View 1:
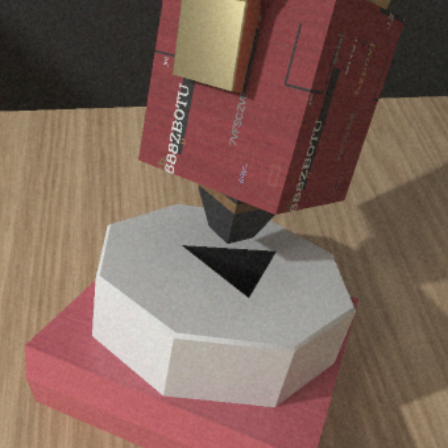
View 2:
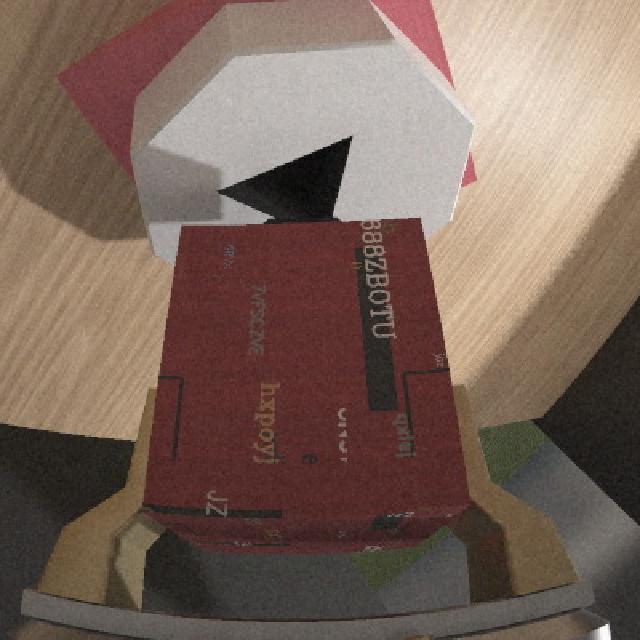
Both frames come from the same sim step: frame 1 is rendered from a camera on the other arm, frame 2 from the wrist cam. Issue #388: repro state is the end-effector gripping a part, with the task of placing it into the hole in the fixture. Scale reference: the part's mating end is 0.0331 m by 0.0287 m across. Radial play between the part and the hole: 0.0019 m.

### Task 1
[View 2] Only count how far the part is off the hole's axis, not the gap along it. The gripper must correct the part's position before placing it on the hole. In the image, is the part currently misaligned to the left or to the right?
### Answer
To the left
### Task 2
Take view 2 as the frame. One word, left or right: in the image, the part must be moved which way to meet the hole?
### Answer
right
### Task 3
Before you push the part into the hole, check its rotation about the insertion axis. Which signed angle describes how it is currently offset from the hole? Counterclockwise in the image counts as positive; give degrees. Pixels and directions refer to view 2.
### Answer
-19.0°
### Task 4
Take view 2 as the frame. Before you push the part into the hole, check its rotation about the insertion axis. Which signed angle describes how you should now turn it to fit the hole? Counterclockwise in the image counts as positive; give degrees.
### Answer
+19.0°
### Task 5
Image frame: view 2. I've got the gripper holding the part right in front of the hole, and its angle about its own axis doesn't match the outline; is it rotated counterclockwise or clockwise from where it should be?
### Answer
It's rotated 19.0° clockwise from where it should be.
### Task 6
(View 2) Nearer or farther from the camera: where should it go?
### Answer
nearer
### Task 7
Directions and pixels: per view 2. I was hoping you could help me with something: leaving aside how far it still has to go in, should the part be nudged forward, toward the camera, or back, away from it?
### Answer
forward
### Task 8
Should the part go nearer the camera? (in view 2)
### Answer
Yes
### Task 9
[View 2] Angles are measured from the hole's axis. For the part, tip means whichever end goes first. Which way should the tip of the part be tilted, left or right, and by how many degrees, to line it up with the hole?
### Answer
Left, 9.6 degrees
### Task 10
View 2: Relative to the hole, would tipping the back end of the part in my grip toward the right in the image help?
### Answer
Yes
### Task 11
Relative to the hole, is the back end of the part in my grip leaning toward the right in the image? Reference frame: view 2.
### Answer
No
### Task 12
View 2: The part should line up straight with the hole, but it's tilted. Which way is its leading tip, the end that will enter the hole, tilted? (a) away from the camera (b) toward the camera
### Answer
b
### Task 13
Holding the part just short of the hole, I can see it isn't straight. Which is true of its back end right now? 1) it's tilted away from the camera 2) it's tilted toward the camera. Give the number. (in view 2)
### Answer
1
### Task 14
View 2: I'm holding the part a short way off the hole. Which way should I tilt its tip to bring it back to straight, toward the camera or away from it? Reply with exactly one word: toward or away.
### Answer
away
